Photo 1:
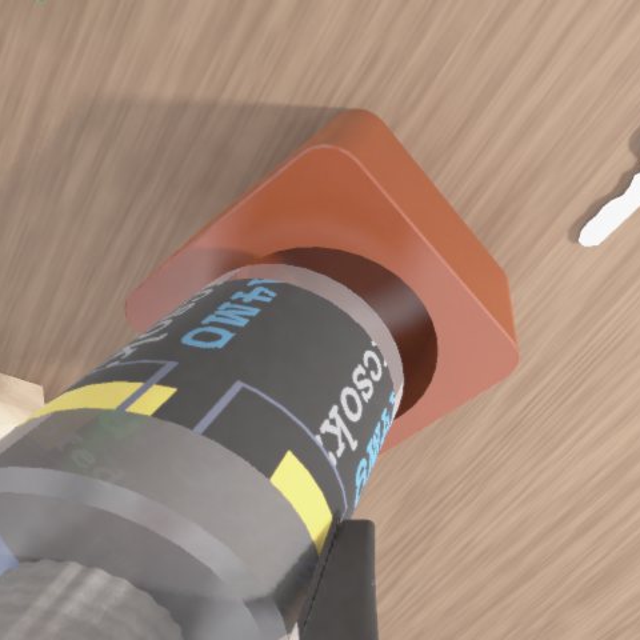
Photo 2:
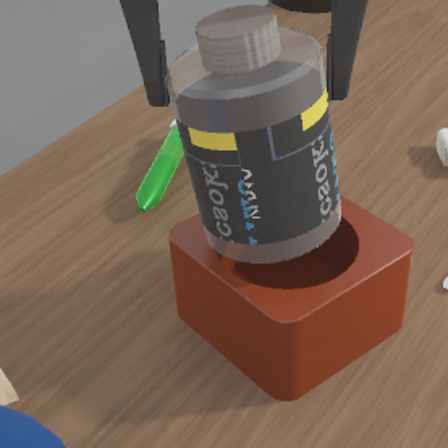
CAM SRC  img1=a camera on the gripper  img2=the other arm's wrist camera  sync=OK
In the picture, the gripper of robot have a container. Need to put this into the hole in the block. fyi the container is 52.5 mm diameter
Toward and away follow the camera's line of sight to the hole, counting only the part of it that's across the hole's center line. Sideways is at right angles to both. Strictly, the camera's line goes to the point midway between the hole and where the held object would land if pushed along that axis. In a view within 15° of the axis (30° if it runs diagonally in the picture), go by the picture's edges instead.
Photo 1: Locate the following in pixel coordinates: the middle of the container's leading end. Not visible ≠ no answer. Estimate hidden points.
[297, 362]
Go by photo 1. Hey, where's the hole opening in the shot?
[327, 349]
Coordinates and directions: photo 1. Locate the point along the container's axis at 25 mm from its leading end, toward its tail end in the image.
[246, 427]
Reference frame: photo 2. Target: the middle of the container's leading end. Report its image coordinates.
[273, 224]
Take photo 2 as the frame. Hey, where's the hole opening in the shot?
[287, 242]
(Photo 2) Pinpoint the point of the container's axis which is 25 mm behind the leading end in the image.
[262, 168]
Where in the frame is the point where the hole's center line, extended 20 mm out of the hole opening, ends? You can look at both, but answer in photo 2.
[287, 199]
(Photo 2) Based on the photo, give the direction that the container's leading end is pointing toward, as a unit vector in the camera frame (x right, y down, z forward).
[0.17, 0.75, 0.63]
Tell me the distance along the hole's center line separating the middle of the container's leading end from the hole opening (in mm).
7.7
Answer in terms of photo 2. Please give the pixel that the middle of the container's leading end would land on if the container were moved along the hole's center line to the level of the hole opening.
[273, 240]
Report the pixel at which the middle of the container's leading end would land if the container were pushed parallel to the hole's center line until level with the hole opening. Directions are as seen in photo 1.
[305, 344]
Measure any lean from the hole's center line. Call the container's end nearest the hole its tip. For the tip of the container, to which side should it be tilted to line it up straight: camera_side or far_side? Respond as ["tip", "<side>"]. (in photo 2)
["tip", "far_side"]
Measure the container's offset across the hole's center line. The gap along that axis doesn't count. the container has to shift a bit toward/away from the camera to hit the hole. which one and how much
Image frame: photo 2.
toward, 0.9 mm
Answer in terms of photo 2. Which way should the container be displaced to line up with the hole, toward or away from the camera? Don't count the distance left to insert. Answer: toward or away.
toward
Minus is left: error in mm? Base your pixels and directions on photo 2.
-5.2 mm
